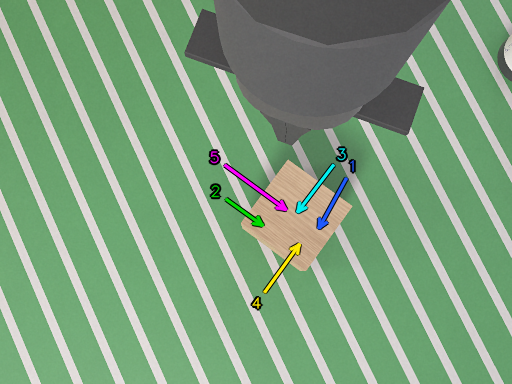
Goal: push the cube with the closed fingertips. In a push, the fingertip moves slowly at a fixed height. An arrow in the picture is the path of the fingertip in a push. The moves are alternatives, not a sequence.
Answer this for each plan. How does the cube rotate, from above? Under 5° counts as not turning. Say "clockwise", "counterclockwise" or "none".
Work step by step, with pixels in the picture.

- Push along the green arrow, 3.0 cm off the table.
Center of mass: [294, 218]
Path: [226, 199] to [262, 224]
Looking along the push, its line passes 2.0 cm right of the center of mass.
Pushing on the right turns it counterclockwise.
Answer: counterclockwise

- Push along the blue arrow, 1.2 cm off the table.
Center of mass: [294, 218]
Path: [346, 178] to [319, 227]
Looking along the push, its line passes 2.3 cm left of the center of mass.
Pushing on the left turns it clockwise.
Answer: clockwise
